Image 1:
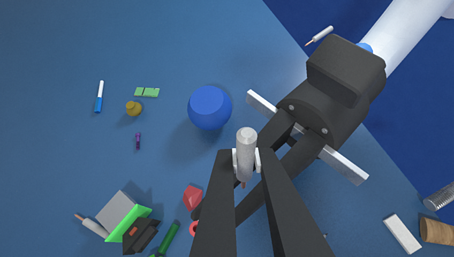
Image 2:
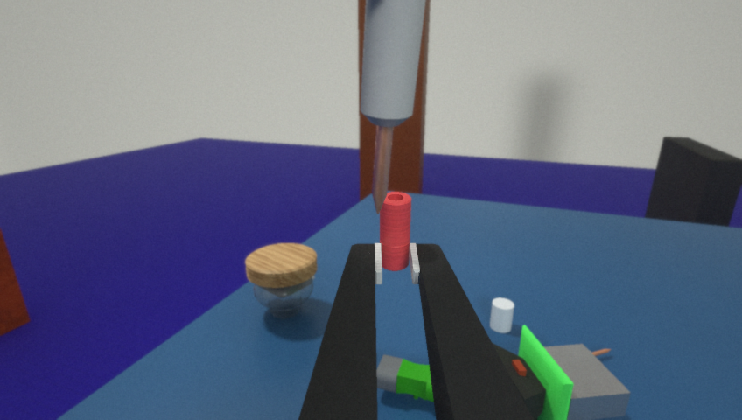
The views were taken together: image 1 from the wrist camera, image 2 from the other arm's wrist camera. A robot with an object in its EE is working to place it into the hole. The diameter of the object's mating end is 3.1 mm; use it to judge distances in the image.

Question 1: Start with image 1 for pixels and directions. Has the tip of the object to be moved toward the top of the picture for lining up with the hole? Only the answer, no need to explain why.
no
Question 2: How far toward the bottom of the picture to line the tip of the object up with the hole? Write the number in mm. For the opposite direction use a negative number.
22
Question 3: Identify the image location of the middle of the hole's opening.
(196, 228)
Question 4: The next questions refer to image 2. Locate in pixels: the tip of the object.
(377, 213)
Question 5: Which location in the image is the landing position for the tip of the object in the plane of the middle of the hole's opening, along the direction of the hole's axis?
(377, 266)
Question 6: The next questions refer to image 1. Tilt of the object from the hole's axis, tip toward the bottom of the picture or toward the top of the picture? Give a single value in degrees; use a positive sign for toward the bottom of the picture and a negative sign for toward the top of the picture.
6
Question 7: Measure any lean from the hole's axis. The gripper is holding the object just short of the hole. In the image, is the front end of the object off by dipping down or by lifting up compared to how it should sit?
down
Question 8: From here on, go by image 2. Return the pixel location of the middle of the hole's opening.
(395, 197)
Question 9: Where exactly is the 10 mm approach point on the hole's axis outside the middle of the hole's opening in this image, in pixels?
(396, 166)
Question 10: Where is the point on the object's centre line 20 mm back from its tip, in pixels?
(385, 117)
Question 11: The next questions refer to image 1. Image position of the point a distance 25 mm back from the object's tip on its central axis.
(244, 171)
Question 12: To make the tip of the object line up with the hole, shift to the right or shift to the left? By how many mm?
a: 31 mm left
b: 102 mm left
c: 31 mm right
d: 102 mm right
a
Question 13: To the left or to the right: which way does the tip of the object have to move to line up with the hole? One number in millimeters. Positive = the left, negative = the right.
31
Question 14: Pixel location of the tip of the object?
(243, 188)
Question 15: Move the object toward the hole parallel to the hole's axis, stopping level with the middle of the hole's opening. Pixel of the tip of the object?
(242, 194)
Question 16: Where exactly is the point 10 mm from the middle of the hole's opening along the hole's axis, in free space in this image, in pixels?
(194, 226)
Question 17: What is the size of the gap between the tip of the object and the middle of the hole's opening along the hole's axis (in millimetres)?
13
